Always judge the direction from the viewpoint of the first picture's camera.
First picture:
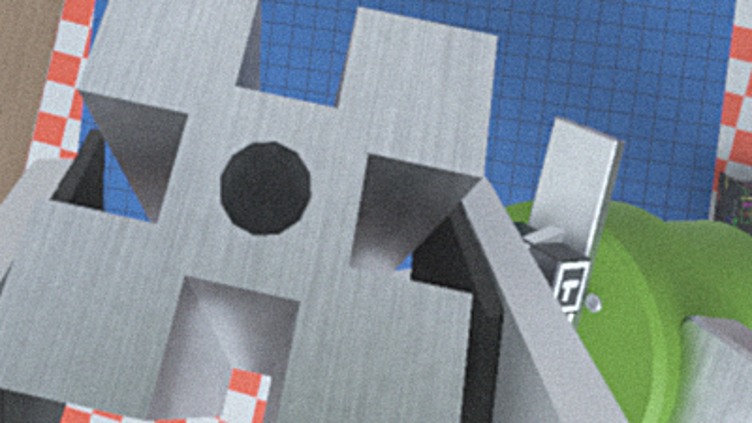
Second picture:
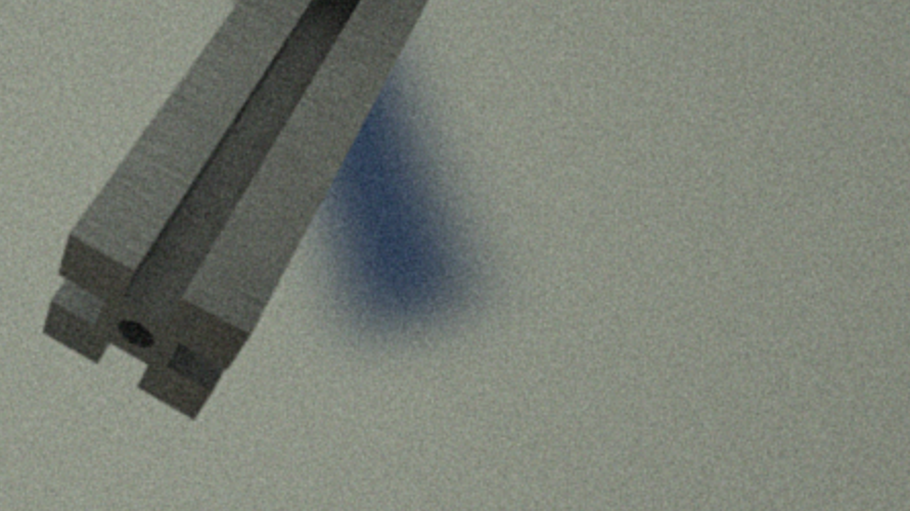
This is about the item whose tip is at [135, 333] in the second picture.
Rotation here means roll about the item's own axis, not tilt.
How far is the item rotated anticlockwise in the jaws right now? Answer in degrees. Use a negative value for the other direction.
-10
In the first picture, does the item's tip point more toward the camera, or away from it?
away
